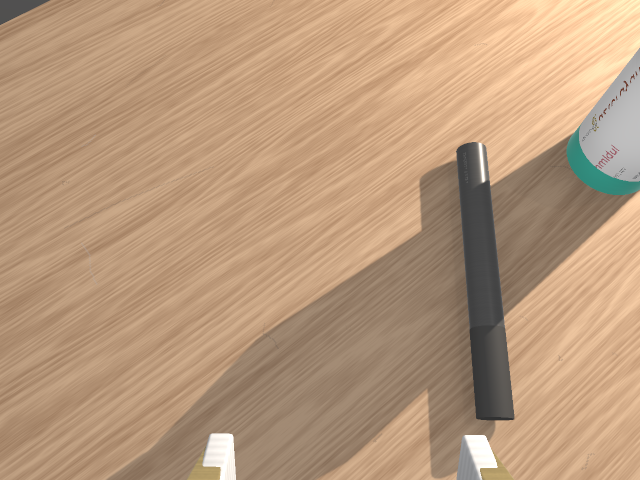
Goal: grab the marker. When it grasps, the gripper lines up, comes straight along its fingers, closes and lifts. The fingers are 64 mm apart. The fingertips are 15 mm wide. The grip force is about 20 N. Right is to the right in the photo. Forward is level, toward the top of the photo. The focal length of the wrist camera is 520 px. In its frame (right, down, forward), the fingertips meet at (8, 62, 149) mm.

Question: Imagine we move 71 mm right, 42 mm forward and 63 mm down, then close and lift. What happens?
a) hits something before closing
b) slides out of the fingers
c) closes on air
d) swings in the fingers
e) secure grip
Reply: c

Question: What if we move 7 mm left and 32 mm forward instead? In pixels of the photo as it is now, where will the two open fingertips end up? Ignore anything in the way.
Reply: (219, 345) and (425, 346)

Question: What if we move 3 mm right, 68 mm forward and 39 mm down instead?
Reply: (266, 276) and (423, 277)

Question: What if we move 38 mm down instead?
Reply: (250, 459) and (431, 460)

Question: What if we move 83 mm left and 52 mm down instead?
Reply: (35, 459) and (205, 460)
